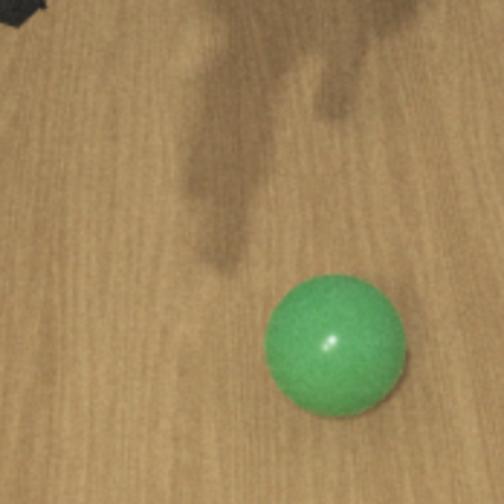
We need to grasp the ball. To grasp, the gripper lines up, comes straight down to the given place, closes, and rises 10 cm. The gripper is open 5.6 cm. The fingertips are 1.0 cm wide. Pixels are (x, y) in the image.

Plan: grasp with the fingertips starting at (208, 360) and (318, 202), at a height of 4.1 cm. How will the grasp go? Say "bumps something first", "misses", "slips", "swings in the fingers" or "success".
misses
